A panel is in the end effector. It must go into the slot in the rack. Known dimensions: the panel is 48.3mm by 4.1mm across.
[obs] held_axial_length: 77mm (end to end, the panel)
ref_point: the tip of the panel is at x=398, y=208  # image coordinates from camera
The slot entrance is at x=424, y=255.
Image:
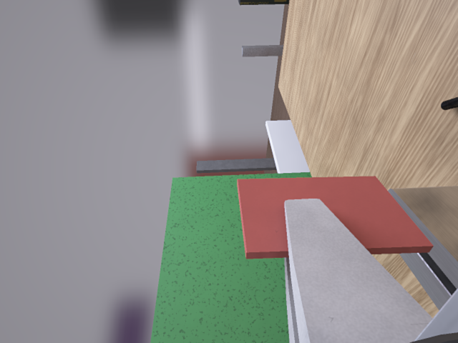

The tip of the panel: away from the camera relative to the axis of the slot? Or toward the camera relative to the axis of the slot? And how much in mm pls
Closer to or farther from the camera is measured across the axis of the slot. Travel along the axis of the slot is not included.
0.9 mm away
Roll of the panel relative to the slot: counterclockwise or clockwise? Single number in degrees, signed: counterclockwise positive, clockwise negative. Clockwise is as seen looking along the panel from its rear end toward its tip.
-1
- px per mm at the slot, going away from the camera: 1.6
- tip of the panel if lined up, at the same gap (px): x=409, y=256
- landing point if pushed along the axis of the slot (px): x=412, y=208
